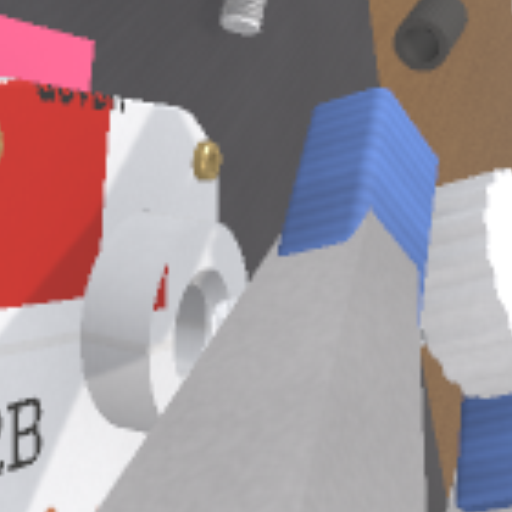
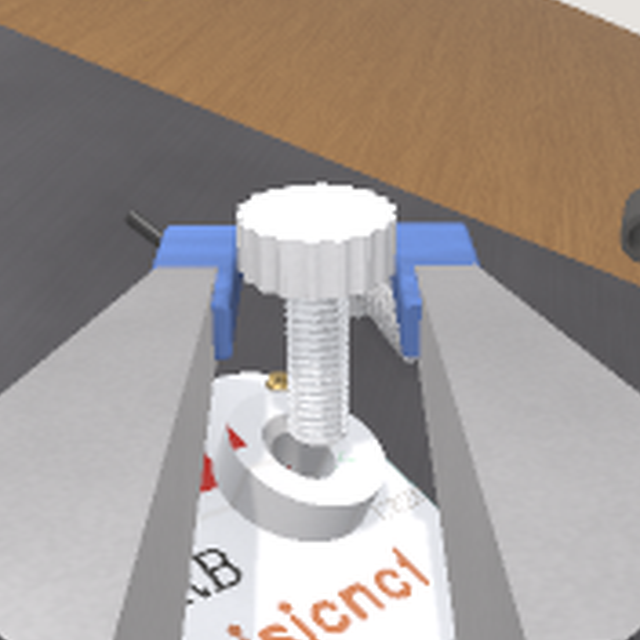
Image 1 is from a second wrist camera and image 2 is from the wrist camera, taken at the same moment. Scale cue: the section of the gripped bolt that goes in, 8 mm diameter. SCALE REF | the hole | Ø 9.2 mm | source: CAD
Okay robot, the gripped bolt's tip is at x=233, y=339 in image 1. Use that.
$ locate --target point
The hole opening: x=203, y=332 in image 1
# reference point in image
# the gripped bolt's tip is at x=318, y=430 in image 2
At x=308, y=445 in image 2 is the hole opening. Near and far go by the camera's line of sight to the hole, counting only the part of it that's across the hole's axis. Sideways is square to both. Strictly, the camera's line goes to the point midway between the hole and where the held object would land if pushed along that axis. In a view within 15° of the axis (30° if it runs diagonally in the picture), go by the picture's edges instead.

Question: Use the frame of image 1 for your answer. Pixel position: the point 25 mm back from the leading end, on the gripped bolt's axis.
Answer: x=470, y=290
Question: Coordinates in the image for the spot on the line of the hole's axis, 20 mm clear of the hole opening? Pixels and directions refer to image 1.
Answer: x=407, y=359
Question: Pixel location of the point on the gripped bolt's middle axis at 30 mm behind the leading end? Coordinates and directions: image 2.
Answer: x=316, y=218
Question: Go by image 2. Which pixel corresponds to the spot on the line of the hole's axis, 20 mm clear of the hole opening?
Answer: x=360, y=328
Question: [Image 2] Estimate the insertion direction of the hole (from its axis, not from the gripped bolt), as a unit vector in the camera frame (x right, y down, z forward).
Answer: [-0.32, 0.87, 0.38]
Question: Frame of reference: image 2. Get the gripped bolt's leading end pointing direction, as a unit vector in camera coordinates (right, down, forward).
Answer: [0.01, 0.96, 0.29]
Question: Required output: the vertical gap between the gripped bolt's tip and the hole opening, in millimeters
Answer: 3 mm
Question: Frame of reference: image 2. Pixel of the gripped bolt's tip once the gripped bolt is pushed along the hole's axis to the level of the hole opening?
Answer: x=311, y=446
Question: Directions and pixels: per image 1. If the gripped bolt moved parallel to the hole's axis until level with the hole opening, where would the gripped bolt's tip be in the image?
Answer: x=205, y=334
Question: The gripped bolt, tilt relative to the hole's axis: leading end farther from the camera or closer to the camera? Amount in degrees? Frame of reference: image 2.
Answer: Closer, 2°
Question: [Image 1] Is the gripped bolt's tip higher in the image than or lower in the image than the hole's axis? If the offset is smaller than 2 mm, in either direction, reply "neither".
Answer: neither
